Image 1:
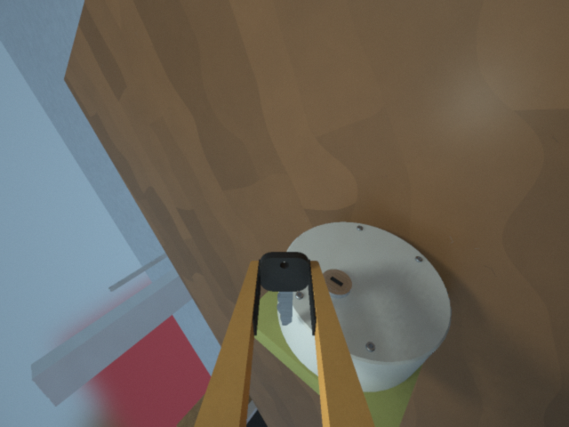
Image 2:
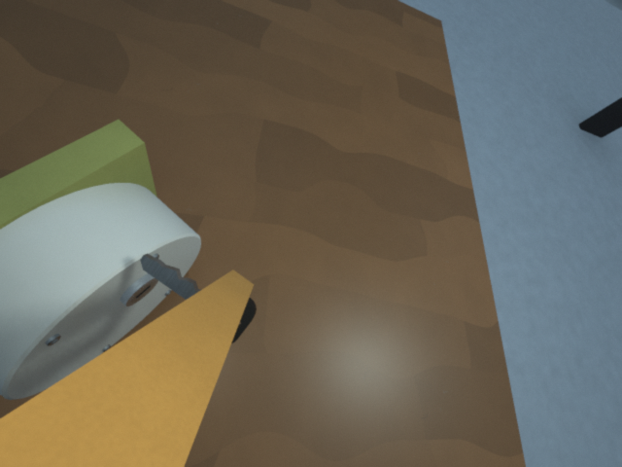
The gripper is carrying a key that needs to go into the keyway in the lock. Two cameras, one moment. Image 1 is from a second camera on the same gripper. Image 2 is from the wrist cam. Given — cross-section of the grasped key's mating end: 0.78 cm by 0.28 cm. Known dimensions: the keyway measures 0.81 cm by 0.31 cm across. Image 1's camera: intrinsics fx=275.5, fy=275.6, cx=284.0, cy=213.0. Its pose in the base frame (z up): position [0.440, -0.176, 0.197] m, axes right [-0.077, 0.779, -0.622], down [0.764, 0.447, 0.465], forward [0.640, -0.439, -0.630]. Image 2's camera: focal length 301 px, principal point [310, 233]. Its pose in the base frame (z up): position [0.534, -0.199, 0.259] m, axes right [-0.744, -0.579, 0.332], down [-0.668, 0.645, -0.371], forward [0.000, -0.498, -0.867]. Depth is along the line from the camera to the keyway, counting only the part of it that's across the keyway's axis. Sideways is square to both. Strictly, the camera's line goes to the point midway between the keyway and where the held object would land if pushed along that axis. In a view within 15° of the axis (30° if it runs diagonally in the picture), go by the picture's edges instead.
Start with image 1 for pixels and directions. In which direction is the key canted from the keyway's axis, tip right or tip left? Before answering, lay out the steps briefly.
Tip at [284, 322]
30 mm back along its center line: [284, 284]
If it were straight, that would be at [289, 289]
The difference has a component of 7.0 px left
At about 2.19 px/mm, that's 7.0 / 2.19 = 3.2 mm
Its tail end leans asin(3.2 / 30) = 6° that way, so its tip points right
Answer: right
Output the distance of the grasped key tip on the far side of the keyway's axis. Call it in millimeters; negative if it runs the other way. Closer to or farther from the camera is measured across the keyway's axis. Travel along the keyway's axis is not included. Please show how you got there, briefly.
Image 1: tip at [284, 322], keyway at [336, 281]
Image 2: tip at [143, 256], keyway at [143, 291]
Let g be the gap along the axis, d the offset away from image 1's camera, and s the offset to the right in image 1
s ≈ -22.0 mm
In image 1 it looks -29.6 mm out along the axis: 0.63 g + 0.77 d + 0.08 s = -29.6
In image 2 it looks -9.9 mm out along the axis: 0.97 g + 0.23 d + 0.08 s = -9.9
Solving: g = 0.2 mm, d = -36.3 mm
Answer: -36.3
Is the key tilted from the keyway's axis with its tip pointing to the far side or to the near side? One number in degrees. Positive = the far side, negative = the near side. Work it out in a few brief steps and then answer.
If it were straight, the key would be seen about 29° from end-on
It's seen about 34° from end-on
Its tail end leans 34 - 29 = 5° to the far side, so its tip points to the near side
Answer: -5
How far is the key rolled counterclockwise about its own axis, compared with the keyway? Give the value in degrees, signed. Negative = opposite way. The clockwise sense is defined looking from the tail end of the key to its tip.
38
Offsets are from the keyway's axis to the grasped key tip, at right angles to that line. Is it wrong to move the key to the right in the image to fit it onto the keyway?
No
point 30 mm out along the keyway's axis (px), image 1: [347, 247]
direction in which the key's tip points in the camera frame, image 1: [0.00, 0.82, 0.57]
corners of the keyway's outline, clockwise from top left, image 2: [135, 297], [149, 285], [150, 286], [136, 298]
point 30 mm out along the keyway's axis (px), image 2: [188, 332]
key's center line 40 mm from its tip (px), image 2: [228, 316]
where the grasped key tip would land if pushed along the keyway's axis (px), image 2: [143, 255]
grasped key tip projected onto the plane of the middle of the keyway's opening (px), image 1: [284, 323]
